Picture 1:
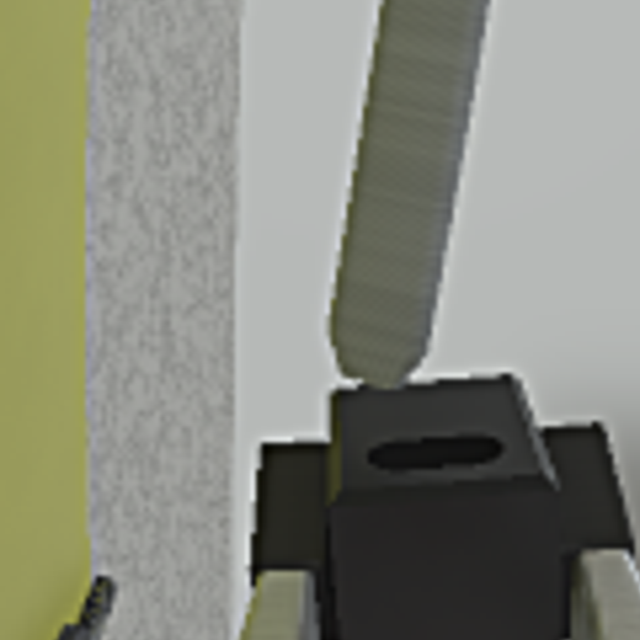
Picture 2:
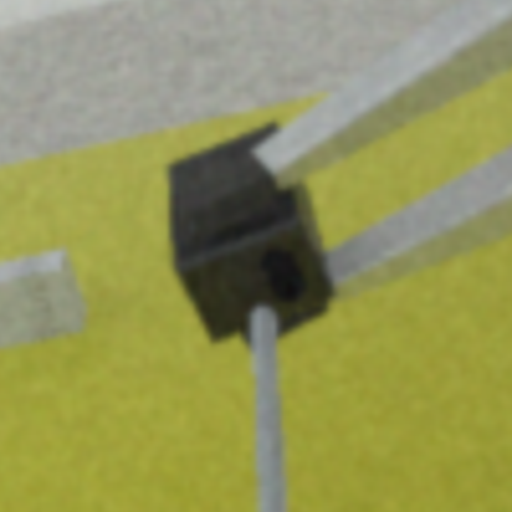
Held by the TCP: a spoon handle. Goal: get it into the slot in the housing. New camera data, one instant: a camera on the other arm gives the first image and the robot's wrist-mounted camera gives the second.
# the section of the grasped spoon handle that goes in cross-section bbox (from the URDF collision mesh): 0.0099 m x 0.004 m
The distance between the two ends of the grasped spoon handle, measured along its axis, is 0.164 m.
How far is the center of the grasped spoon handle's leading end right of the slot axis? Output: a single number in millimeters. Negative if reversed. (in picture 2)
-5.3
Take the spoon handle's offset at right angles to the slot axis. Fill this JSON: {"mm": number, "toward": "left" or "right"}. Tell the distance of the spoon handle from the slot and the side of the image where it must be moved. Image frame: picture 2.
{"mm": 5.3, "toward": "right"}
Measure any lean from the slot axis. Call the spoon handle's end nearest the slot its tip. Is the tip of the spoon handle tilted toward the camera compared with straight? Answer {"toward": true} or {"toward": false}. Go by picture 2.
{"toward": false}
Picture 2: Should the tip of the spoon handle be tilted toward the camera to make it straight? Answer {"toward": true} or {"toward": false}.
{"toward": true}
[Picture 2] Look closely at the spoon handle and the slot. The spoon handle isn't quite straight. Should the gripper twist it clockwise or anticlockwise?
anticlockwise
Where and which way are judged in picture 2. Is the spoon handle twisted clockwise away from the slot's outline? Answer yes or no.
Yes
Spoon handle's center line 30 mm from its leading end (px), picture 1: x=422, y=77
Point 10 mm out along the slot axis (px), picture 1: x=430, y=354
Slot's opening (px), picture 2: x=284, y=275
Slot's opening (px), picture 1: x=435, y=452
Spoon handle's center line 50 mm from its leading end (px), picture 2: x=269, y=444
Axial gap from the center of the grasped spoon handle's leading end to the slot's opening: 5.1 mm
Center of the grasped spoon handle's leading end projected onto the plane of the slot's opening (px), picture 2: x=262, y=310
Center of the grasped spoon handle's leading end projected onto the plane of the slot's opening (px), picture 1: x=373, y=427
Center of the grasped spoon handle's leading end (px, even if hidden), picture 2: x=264, y=324
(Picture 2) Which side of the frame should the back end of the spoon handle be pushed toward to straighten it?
Right
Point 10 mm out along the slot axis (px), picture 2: x=289, y=303
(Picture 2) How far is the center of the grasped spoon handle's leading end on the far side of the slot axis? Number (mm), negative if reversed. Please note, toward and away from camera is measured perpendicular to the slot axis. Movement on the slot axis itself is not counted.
6.9
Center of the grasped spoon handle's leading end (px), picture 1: x=370, y=380
